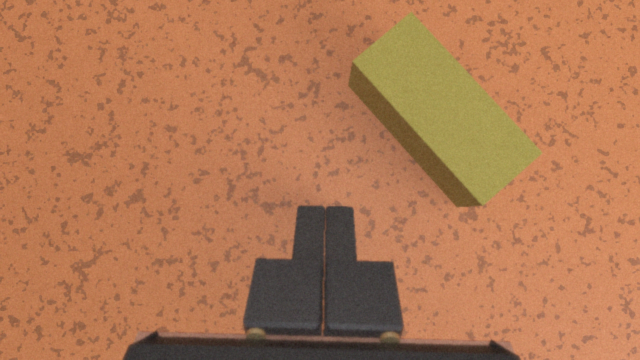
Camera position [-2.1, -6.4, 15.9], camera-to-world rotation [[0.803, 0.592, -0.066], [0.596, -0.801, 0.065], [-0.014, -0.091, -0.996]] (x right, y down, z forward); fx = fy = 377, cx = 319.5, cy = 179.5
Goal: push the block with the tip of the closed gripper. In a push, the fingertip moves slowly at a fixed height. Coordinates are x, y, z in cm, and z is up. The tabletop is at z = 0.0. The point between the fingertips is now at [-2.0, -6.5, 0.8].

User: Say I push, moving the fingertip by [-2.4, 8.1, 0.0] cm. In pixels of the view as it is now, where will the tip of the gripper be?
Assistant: [394, 26]

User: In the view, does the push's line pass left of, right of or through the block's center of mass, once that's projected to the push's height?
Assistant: Left of it

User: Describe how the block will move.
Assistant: It slides, and turns clockwise by about 25° (seen from above).
